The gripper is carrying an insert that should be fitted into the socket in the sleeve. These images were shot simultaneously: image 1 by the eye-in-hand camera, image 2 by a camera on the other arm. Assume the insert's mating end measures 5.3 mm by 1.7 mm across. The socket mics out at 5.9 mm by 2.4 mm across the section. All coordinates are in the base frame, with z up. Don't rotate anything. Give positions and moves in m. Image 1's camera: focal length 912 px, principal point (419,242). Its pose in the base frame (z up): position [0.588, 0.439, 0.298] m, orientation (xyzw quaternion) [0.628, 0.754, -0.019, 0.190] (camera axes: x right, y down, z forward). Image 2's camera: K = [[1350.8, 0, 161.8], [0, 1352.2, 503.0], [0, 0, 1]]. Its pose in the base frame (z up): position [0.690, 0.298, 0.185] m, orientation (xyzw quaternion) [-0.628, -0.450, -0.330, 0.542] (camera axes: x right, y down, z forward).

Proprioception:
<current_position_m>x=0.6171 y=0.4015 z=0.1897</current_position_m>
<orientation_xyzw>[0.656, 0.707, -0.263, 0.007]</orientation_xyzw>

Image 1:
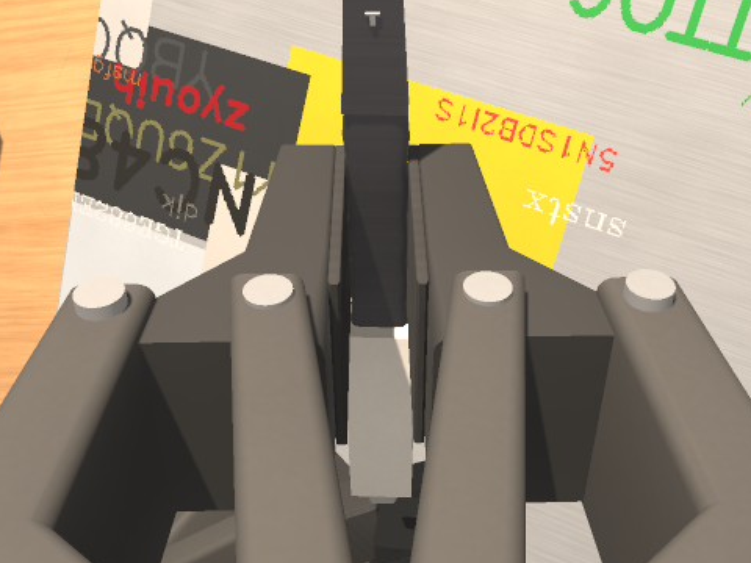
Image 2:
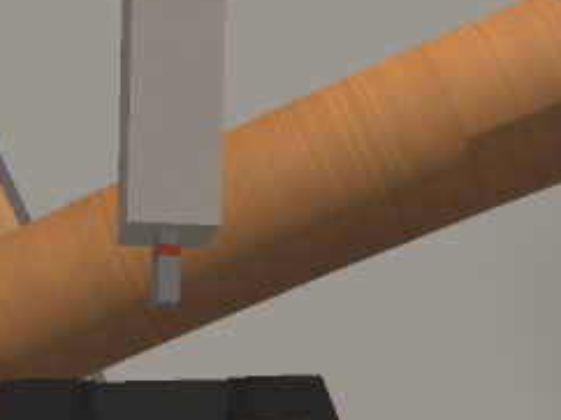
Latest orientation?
[0.656, 0.707, -0.263, 0.007]
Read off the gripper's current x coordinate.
0.6171 m
